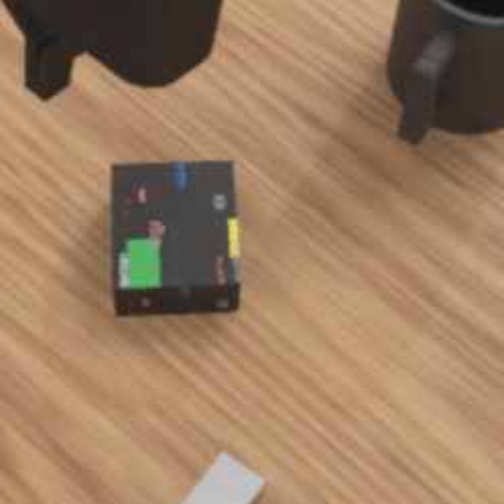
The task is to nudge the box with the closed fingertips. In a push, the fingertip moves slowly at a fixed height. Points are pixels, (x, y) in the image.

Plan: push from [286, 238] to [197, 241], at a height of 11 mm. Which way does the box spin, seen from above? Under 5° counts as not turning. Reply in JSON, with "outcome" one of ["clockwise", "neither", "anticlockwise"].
{"outcome": "neither"}
